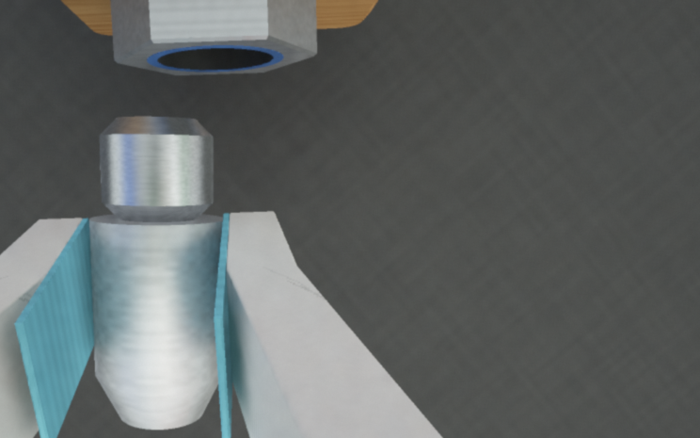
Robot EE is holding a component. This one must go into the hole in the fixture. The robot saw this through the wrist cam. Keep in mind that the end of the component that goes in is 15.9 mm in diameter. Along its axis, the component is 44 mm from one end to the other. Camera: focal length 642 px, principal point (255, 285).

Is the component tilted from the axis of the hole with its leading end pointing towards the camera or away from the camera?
towards

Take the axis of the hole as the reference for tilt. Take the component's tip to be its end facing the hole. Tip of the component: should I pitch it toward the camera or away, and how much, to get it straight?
Away, 2°
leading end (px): (156, 119)
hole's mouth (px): (215, 59)
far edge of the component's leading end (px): (158, 121)
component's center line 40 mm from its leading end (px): (161, 388)
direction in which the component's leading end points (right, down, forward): [0.01, -0.98, -0.20]
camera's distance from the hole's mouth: 9.5 cm
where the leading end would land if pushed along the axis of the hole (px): (153, 61)
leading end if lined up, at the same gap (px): (218, 116)
